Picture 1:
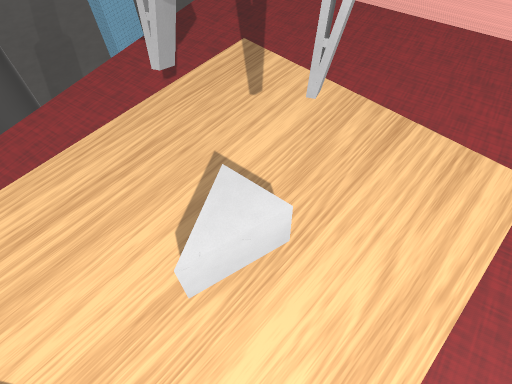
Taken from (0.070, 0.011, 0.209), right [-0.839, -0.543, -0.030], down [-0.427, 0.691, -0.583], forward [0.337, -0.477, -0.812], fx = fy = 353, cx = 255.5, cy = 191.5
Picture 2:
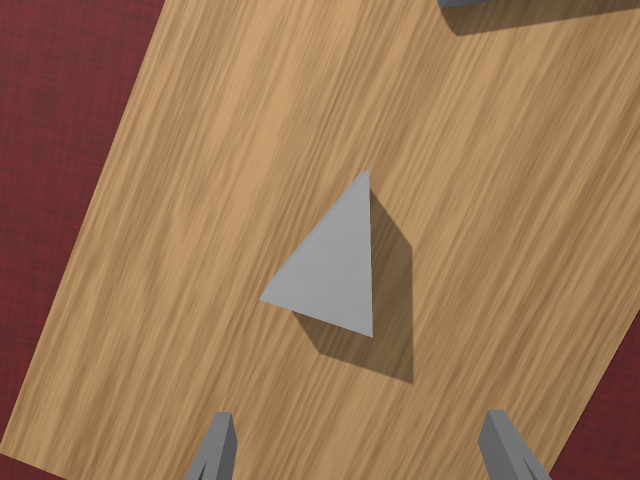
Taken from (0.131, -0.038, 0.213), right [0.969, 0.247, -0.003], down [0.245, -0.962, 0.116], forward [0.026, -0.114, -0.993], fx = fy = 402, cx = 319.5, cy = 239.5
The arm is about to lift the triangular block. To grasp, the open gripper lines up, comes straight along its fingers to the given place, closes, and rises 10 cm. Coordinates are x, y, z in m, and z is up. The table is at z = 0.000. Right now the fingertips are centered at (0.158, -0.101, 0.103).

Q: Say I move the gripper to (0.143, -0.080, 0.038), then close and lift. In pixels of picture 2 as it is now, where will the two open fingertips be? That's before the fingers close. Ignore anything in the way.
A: (242, 293) and (404, 291)

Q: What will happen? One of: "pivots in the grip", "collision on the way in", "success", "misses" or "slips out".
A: success

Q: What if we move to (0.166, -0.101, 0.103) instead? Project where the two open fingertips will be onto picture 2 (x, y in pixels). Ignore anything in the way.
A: (260, 434) and (508, 432)
